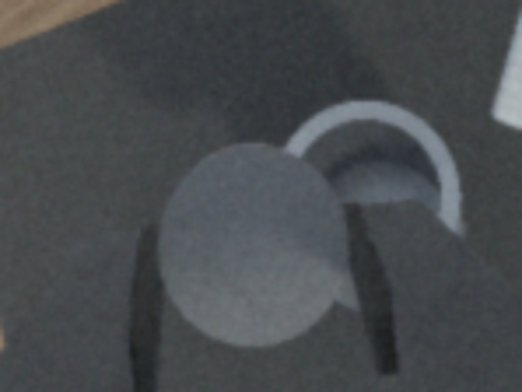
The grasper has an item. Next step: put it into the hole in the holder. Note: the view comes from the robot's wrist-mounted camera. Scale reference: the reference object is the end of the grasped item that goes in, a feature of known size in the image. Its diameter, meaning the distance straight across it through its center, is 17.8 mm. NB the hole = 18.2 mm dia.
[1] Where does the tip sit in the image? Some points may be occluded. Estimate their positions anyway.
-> (250, 213)
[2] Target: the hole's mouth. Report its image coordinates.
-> (365, 195)
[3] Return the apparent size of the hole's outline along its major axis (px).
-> 157 px
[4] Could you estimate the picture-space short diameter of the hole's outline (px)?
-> 151 px
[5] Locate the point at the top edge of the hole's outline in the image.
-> (363, 118)
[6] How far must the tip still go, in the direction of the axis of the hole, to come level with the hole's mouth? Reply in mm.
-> Can't tell exactly when looking along the axis: probably 0 to 14 mm. A look from the side would help.
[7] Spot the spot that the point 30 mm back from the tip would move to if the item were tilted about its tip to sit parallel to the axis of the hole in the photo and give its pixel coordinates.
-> (209, 174)
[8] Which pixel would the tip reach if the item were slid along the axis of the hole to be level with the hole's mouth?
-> (255, 218)
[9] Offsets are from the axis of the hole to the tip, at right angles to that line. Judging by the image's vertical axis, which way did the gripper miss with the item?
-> Down
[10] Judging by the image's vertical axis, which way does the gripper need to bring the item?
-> Up
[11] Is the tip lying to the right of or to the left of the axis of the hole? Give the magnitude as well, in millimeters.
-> left, 13 mm
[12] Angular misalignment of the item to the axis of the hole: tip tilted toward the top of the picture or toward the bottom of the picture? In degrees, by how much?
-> up, 13°
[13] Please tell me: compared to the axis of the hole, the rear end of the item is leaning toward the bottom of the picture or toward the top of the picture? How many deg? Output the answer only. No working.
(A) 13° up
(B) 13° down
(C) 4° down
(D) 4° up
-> B
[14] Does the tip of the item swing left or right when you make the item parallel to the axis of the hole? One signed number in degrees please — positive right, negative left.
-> 8
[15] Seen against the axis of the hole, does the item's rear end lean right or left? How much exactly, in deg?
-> right, 8°
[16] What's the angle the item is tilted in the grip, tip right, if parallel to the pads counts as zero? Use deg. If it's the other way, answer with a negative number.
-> 0
